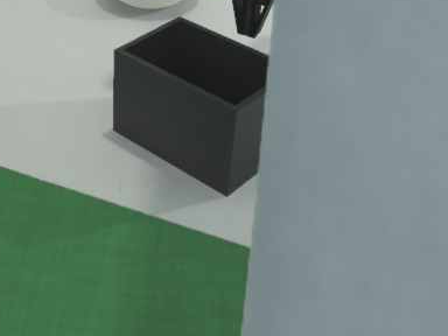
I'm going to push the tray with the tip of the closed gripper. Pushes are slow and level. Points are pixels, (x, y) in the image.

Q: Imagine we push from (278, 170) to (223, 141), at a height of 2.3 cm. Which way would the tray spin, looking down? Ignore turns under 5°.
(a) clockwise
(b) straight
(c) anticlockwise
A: a
